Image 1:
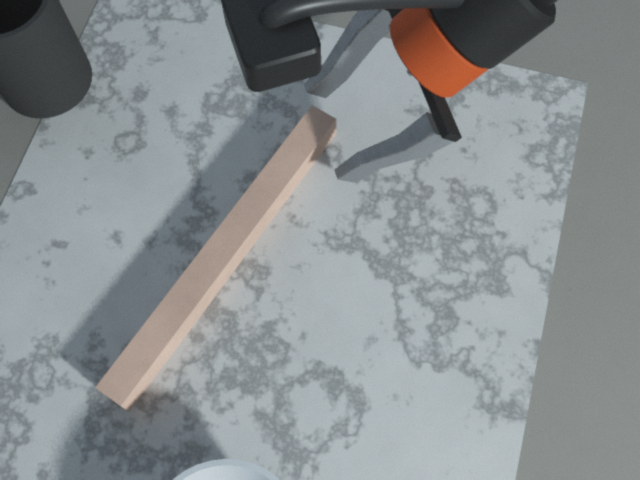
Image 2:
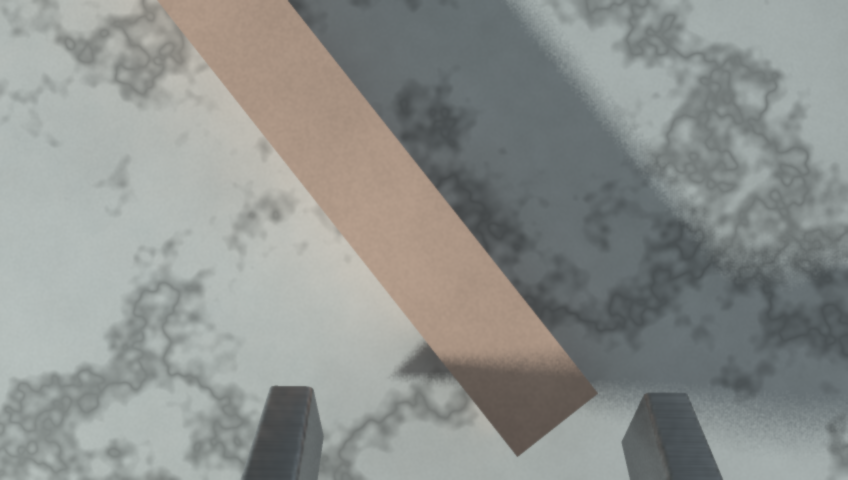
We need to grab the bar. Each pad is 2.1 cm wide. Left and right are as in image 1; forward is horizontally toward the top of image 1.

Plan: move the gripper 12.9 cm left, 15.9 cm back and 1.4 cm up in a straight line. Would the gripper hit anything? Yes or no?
Yes
